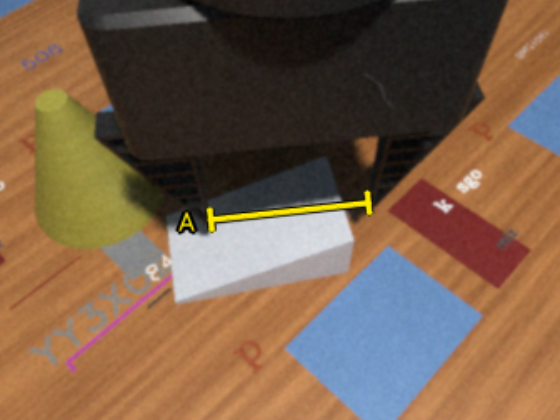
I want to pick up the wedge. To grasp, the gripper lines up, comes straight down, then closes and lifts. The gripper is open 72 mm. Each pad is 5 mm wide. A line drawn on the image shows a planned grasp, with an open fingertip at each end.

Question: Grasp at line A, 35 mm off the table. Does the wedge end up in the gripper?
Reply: No.
